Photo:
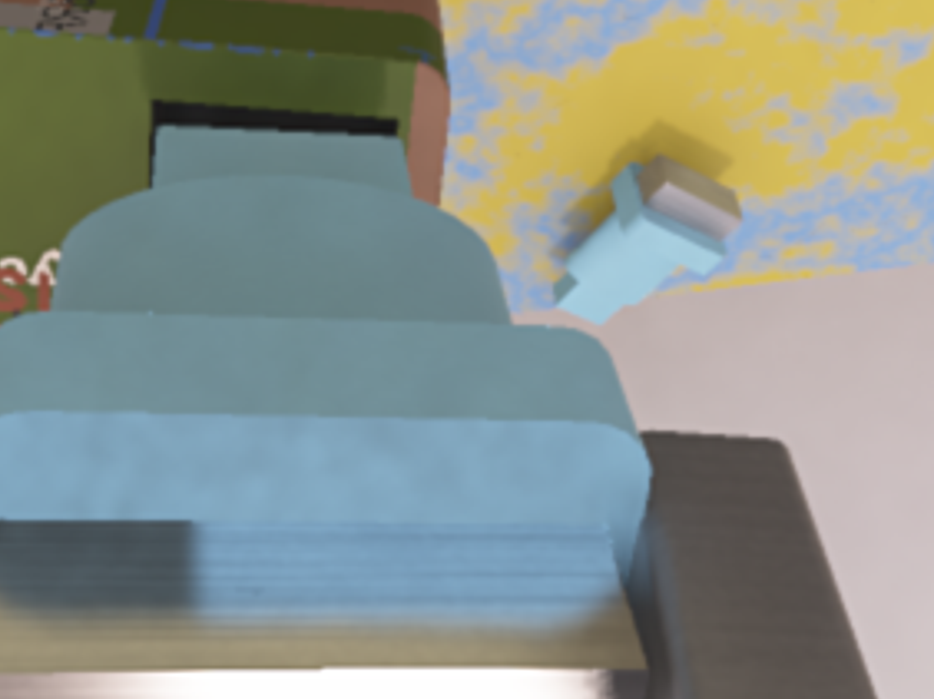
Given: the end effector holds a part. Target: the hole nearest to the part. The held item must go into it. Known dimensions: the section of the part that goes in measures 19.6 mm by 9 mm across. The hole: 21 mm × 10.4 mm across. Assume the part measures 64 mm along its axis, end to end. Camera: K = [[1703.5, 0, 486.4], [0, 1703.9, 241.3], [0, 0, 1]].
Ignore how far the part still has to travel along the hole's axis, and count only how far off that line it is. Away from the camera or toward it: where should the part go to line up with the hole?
Away from it

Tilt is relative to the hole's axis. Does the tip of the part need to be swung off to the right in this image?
Yes.
